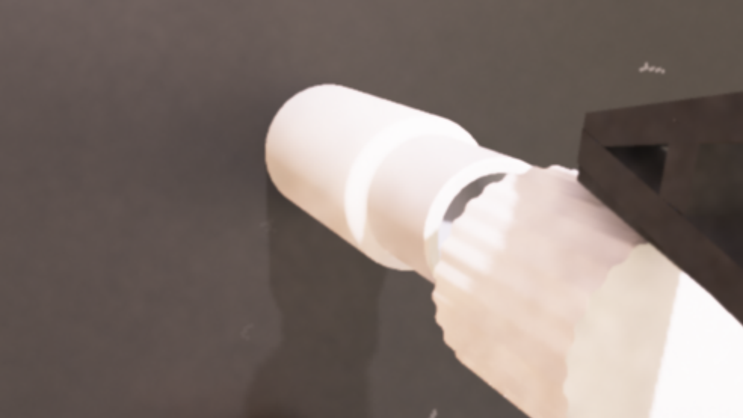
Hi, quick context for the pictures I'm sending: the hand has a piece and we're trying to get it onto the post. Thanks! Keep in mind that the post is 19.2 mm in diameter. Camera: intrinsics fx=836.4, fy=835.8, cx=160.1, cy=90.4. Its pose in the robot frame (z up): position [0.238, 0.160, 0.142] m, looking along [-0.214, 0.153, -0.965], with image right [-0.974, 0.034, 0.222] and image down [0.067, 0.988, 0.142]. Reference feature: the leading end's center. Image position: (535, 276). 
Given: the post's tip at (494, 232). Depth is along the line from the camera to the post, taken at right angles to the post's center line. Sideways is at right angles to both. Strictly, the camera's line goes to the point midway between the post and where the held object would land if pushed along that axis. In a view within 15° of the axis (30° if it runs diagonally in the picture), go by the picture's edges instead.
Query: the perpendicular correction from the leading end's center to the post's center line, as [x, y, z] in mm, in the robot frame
[-5.0, 0.2, 0.0]
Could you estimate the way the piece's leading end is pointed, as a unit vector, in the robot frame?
[0.00, 0.00, -1.00]
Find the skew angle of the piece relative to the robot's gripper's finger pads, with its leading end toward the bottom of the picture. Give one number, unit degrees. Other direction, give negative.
8
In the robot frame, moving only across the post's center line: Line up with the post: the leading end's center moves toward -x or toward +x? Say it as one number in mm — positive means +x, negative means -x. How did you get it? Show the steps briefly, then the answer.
Move toward the bottom of the picture ≈ -2.3 mm, along [0.51, 0.86, 0.00]
Move further from the camera ≈ 4.4 mm, along [-0.86, 0.51, 0.00]
x: -2.3 × 0.51 + 4.4 × -0.86 = -5.0 mm
=> -5.0
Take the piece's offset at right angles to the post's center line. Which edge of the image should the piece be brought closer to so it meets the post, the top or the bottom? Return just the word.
top
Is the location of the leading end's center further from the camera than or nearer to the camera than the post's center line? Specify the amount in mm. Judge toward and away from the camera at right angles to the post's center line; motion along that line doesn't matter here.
Nearer, 4.4 mm
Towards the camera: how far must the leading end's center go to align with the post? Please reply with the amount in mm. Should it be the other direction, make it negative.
-4.4
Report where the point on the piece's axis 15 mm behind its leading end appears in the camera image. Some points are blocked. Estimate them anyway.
(643, 335)
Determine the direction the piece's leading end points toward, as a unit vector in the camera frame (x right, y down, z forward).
[-0.22, -0.14, 0.96]
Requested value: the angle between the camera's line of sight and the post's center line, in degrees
39 deg
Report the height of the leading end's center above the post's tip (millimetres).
14.5 mm
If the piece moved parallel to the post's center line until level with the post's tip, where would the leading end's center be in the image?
(459, 235)
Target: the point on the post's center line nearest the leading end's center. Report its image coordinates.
(574, 273)
